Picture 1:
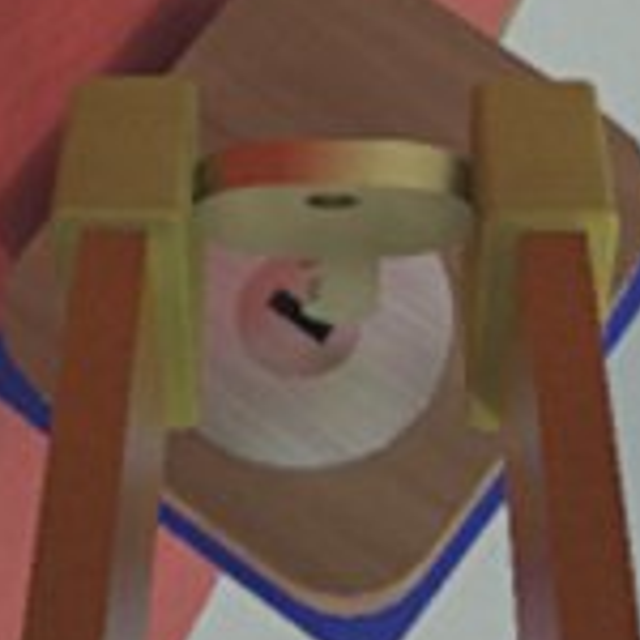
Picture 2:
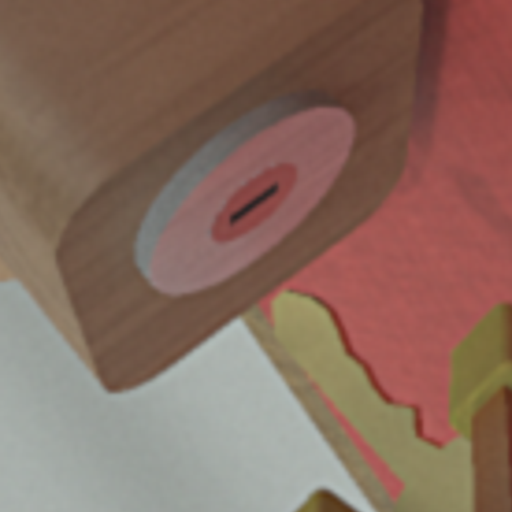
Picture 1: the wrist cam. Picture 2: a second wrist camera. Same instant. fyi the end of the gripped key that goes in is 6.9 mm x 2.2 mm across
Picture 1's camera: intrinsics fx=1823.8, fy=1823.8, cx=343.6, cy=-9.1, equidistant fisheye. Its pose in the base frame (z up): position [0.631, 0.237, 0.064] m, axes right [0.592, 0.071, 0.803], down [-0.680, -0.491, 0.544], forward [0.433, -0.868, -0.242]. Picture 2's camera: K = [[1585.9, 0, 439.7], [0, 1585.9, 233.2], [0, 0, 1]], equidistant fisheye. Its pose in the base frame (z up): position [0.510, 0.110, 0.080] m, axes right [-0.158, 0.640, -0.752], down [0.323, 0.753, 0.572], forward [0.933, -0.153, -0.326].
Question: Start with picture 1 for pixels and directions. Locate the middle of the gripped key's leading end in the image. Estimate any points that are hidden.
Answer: (341, 311)
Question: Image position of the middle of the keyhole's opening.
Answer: (300, 315)
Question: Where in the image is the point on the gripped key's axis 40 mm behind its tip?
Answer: (333, 188)
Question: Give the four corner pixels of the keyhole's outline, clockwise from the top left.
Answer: (279, 285), (336, 326), (321, 346), (264, 304)
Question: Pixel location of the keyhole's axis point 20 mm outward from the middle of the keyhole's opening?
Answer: (292, 266)
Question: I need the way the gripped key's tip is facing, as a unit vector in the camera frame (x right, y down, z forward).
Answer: [0.01, 0.39, 0.92]
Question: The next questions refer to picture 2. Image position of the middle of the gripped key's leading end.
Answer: (282, 296)
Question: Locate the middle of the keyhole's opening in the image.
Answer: (254, 203)
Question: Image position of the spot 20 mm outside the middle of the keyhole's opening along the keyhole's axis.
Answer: (364, 326)
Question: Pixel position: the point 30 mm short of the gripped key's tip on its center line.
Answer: (455, 492)
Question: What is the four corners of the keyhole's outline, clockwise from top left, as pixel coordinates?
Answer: (229, 216), (277, 181), (278, 190), (230, 225)
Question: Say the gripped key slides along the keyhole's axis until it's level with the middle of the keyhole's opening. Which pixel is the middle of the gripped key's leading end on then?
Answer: (223, 229)
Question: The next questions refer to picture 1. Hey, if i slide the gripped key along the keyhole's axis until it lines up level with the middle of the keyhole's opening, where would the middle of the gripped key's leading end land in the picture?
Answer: (342, 336)
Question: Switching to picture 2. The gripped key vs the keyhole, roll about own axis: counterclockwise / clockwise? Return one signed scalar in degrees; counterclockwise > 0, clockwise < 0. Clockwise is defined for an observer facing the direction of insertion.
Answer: 36
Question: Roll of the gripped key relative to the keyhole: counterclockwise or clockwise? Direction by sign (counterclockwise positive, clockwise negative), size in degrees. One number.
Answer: 36
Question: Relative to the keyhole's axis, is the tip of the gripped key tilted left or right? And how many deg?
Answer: 0 degrees
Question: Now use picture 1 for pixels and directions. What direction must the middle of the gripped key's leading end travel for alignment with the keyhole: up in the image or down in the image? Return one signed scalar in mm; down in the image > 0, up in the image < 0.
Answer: -2.1
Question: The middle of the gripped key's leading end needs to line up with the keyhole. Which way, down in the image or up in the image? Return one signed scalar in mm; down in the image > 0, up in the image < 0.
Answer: -2.1
